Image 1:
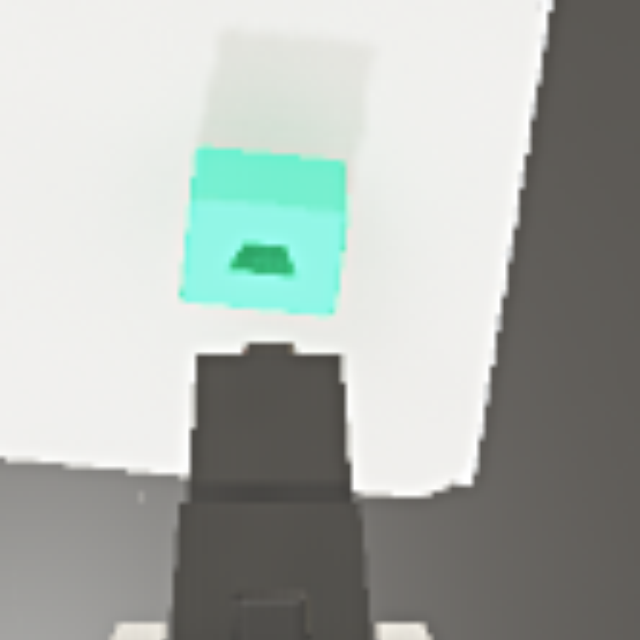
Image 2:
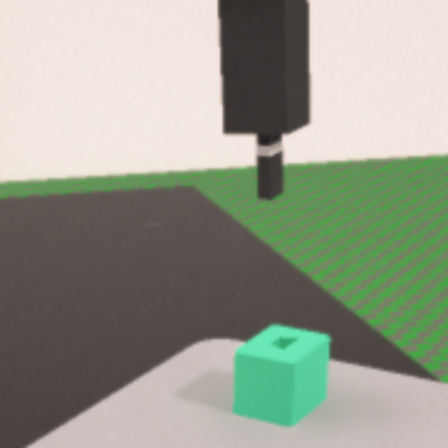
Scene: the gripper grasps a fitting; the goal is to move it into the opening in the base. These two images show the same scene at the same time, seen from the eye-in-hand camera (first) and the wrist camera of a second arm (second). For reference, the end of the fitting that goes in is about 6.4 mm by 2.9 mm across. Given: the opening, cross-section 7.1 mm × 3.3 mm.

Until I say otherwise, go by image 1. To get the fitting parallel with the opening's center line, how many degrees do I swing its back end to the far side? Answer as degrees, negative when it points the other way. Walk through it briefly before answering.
Tip at x=269, y=355
30 mm back along its center line: x=269, y=527
If it were straight, that would be at x=265, y=552
The difference has a component of 25.2 px to the near side
At about 11.18 px/mm, that's 25.2 / 11.18 = 2.3 mm
Its back end leans asin(2.3 / 30) = 4° that way, so its tip points to the far side
Answer: 4
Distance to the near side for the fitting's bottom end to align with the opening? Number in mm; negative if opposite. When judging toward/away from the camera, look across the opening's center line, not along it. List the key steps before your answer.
Image 1: tip at x=269, y=355, opening at x=263, y=259
Image 2: tip at x=269, y=196, opening at x=283, y=342
Let g be the gap along the axis, d the offset away from image 1's camera, and s the offset to the right in image 1
s ≈ 0.7 mm
In image 1 it looks 8.5 mm out along the axis: 0.46 g + 0.89 d = 8.5
In image 2 it looks 25.0 mm out along the axis: 0.94 g - 0.12 d + 0.33 s = 25.0
Solving: g = 25.9 mm, d = -3.8 mm
Answer: -3.8
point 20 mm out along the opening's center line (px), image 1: x=261, y=359
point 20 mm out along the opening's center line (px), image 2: x=287, y=234
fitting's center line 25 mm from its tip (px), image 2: x=265, y=45
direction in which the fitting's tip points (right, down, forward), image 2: [0.07, 0.93, 0.36]
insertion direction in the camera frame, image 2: [0.01, 0.92, 0.40]
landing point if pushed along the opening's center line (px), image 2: x=264, y=337
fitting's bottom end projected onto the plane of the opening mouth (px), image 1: x=271, y=224
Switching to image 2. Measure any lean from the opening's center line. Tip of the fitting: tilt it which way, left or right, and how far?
4° to the left
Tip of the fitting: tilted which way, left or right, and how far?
4° to the right
